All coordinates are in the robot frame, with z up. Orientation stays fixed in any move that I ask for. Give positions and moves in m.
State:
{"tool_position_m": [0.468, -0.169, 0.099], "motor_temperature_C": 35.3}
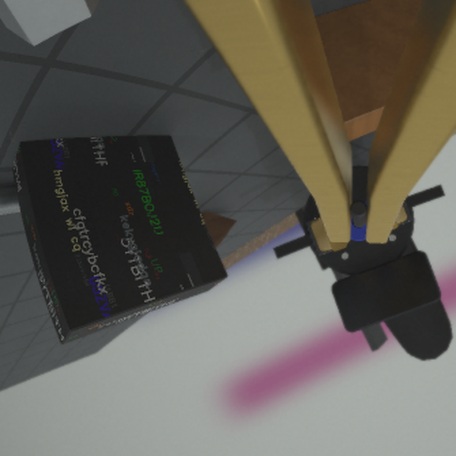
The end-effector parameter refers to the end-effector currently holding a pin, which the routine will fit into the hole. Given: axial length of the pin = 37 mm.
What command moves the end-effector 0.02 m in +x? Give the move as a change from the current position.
[0.020, 0.000, 0.000]
